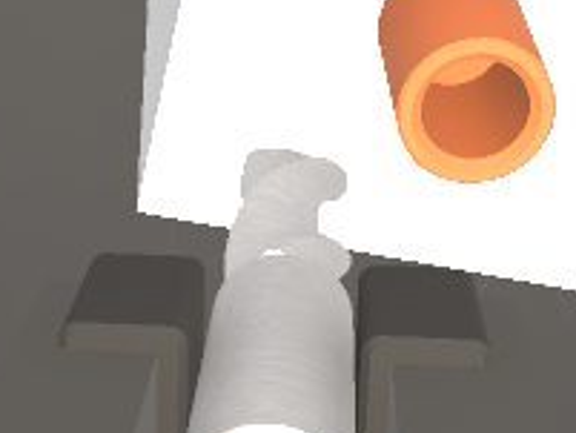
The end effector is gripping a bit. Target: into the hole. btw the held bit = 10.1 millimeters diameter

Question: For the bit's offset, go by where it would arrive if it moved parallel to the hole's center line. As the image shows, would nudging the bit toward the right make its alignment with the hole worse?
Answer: No
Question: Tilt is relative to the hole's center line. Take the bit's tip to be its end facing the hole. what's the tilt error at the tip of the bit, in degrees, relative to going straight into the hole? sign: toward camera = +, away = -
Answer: -13.9°
